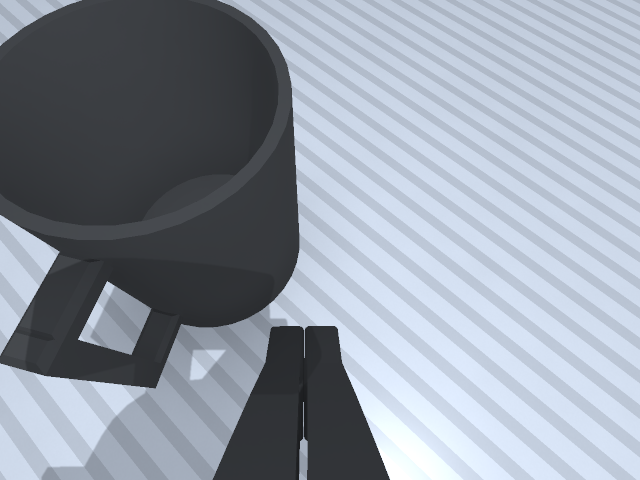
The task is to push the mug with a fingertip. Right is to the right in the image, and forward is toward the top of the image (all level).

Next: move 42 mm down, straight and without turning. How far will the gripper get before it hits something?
All the way

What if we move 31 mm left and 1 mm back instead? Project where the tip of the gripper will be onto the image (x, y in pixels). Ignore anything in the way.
(191, 353)

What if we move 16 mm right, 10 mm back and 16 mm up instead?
(373, 386)

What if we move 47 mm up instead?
(301, 314)

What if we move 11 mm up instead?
(303, 345)
